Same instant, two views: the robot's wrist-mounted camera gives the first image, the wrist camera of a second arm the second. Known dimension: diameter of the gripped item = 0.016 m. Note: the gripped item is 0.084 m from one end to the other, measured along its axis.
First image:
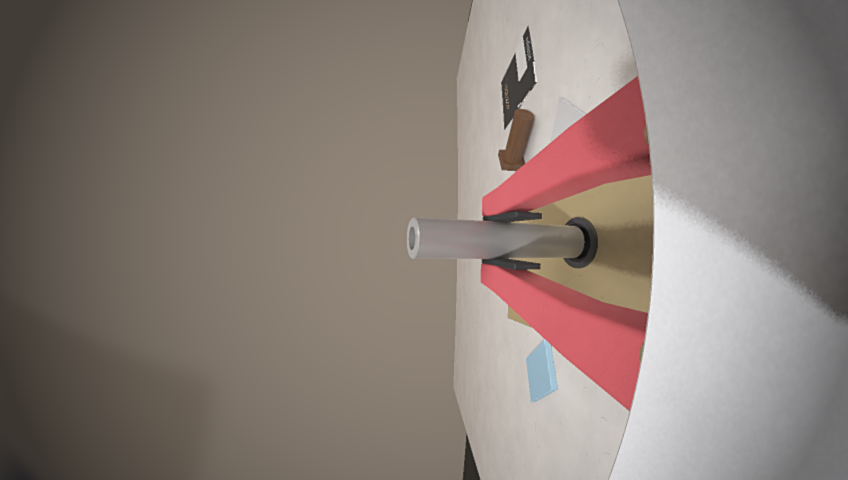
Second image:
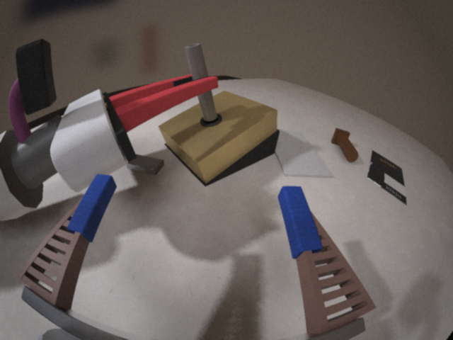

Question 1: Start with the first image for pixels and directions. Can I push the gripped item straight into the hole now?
Yes. It's lined up and straight, so slide it straight in.
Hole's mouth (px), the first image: (576, 242)
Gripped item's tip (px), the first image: (573, 241)
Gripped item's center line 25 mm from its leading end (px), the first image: (535, 241)
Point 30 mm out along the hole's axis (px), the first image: (531, 241)
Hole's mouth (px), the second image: (210, 118)
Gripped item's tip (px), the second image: (210, 117)
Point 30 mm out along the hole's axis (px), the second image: (205, 95)
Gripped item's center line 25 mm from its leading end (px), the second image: (205, 98)
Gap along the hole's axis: 2.5 mm
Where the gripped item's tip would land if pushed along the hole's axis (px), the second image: (210, 119)
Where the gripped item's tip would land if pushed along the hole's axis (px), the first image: (576, 242)
